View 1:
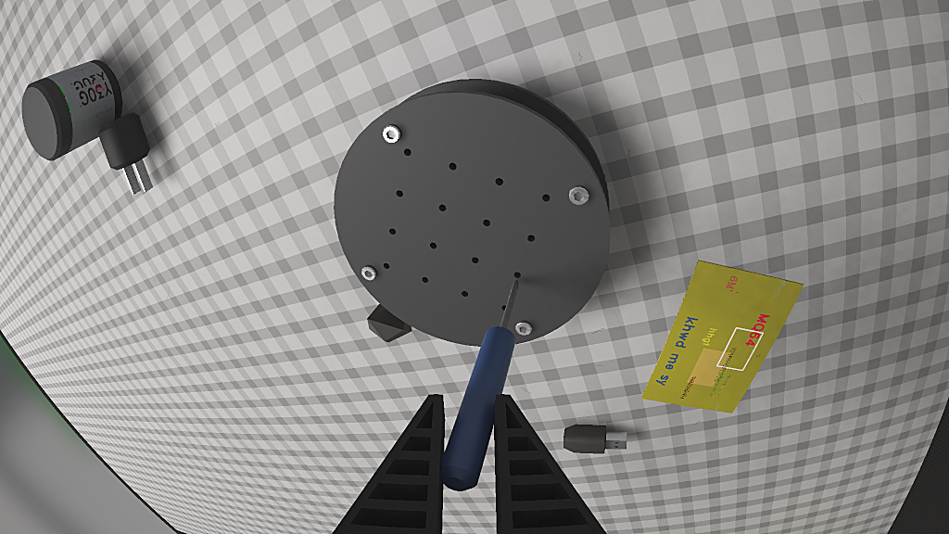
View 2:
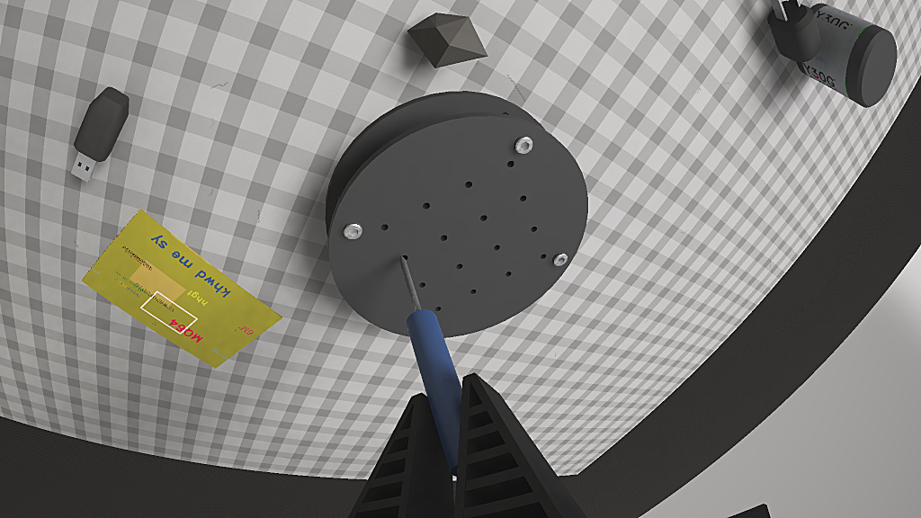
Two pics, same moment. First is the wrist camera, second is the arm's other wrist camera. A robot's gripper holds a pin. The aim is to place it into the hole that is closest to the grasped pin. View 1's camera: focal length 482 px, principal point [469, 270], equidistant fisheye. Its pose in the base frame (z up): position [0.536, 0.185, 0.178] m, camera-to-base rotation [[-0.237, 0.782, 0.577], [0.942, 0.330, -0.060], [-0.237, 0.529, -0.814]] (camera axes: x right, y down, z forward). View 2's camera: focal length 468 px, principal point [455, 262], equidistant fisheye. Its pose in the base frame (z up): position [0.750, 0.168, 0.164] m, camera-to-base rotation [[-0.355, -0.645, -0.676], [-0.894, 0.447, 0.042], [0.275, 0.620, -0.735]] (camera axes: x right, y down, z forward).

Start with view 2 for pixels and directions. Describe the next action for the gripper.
Move the pin 1.0 mm right and 1.8 mm to the far side. Then push it straight in.
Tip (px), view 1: [517, 279]
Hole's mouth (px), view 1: [517, 275]
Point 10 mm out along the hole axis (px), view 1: [513, 289]
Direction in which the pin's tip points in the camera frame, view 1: [0.24, -0.53, 0.81]
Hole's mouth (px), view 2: [404, 258]
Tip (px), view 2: [400, 255]
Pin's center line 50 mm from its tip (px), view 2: [432, 355]
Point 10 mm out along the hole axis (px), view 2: [409, 274]
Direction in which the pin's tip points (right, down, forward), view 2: [-0.27, -0.62, 0.74]
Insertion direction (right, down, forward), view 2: [-0.27, -0.62, 0.74]
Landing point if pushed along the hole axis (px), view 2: [400, 255]
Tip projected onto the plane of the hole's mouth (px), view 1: [517, 279]
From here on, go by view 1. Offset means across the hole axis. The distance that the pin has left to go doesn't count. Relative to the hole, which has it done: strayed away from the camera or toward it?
away
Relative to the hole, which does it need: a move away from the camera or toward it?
toward
